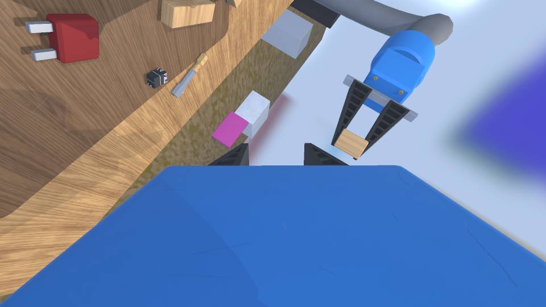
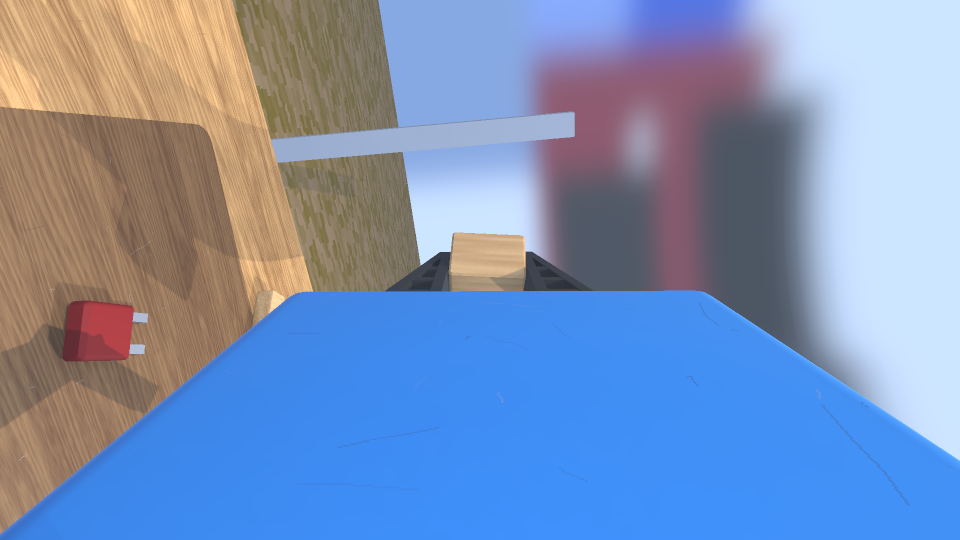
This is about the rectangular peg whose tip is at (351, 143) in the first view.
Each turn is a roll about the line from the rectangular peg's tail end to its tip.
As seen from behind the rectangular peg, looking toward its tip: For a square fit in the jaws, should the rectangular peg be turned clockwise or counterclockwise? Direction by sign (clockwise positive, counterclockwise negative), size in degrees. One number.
-2.4
